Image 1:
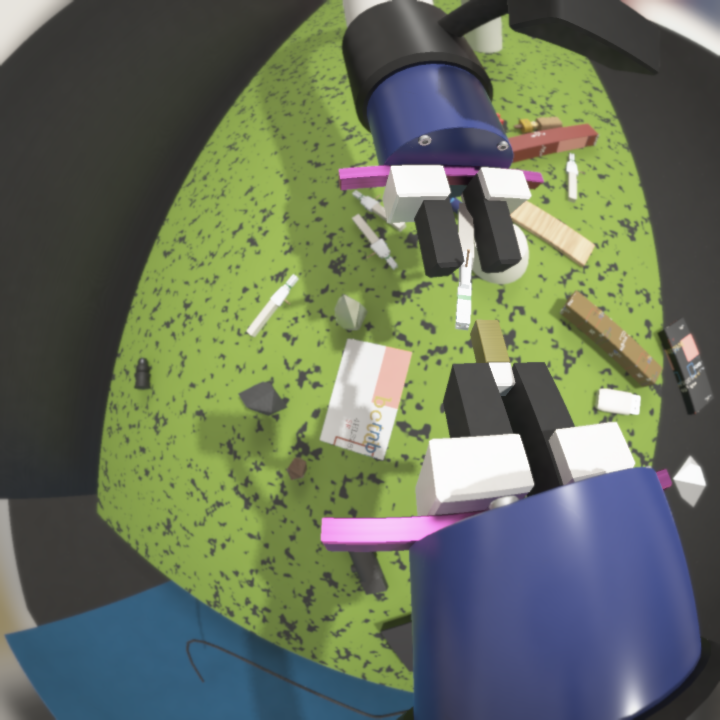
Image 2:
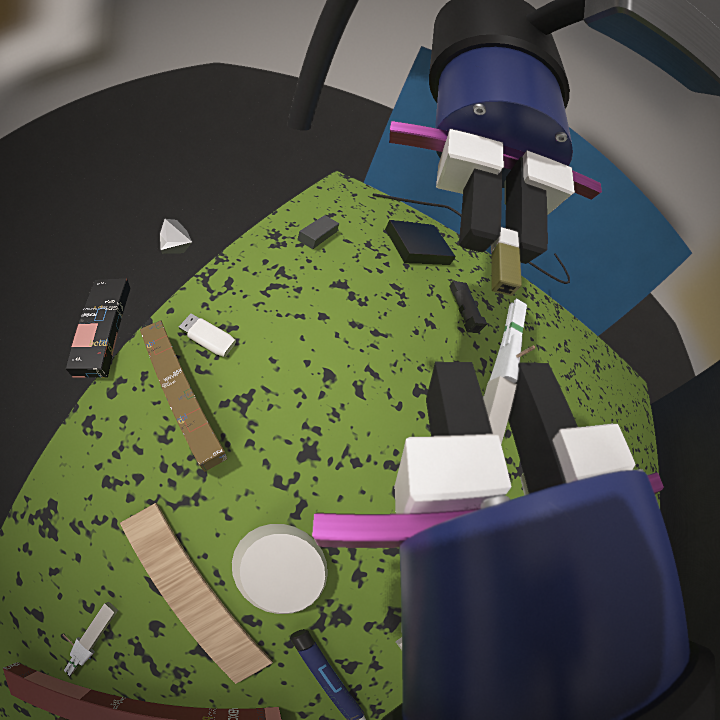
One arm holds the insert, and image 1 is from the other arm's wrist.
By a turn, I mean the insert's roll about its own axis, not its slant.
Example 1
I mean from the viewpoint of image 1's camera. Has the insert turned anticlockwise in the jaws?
Yes
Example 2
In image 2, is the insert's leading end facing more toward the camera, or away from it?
Away
